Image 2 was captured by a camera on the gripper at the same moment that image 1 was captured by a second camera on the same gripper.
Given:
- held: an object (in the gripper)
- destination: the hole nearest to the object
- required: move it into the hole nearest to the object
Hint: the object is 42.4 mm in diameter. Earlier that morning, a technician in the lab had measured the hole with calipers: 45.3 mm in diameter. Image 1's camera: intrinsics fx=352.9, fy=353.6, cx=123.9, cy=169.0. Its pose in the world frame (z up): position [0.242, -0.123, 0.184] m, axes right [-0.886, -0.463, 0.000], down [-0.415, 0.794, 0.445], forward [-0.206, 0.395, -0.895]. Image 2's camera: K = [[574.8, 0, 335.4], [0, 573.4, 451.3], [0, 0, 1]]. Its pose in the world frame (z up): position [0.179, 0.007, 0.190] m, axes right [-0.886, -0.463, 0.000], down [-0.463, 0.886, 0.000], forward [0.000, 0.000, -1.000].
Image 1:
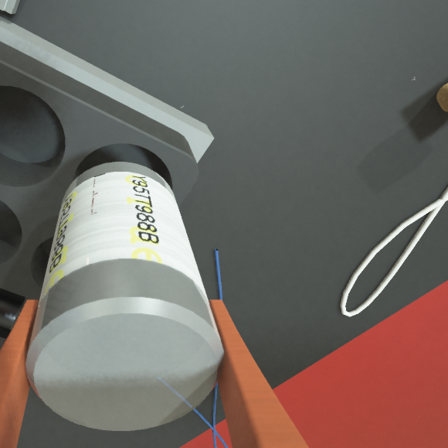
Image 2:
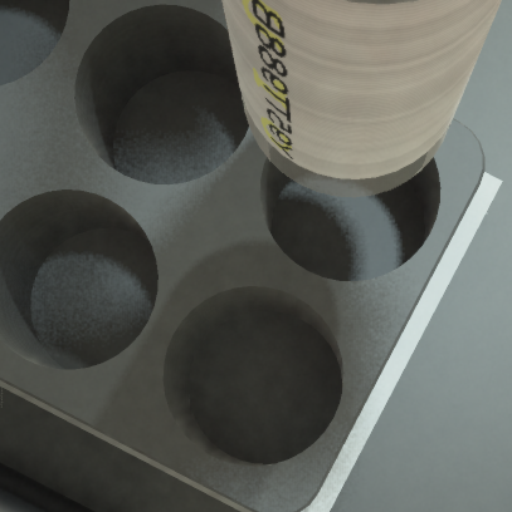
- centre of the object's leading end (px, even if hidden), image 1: (119, 211)
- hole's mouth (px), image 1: (122, 190)
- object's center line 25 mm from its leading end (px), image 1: (121, 255)
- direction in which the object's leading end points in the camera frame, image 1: [-0.04, -0.44, 0.90]
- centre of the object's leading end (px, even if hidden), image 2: (348, 97)
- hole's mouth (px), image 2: (350, 191)
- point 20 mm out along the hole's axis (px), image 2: (352, 149)
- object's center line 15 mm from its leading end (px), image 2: (353, 45)
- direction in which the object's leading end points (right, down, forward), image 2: [-0.04, 0.00, 1.00]
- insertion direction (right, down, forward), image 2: [0.00, 0.00, 1.00]
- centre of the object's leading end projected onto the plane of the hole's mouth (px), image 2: (346, 164)
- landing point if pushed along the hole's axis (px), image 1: (119, 177)

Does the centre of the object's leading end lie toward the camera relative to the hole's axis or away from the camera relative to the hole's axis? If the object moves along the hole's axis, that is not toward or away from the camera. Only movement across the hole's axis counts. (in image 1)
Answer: toward

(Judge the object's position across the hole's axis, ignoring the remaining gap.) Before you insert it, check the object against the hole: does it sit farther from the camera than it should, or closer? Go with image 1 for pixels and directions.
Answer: Closer

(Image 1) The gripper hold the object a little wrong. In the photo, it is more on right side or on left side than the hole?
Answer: Left side

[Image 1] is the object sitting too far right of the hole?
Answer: no

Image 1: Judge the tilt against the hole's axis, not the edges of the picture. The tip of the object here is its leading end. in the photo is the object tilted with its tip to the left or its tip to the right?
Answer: left

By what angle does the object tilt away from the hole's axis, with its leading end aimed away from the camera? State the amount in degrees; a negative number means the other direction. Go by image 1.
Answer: +0.2
